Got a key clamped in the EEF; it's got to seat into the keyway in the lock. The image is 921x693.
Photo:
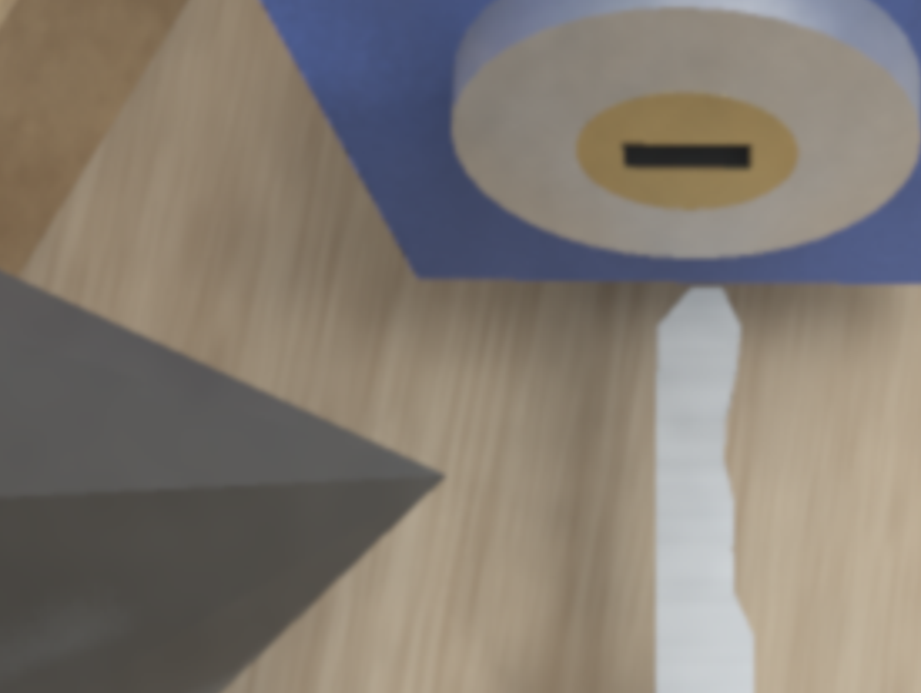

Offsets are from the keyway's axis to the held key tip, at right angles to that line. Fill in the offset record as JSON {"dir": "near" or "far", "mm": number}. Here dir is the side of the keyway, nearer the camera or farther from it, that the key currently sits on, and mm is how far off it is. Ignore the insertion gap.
{"dir": "far", "mm": 19.5}
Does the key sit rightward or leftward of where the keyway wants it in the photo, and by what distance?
Rightward, 1.4 mm
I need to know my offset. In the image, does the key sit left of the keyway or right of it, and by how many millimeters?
Right of it, 1.4 mm
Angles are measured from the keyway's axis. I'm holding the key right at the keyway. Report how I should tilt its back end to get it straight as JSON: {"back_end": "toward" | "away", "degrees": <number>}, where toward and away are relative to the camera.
{"back_end": "toward", "degrees": 5}
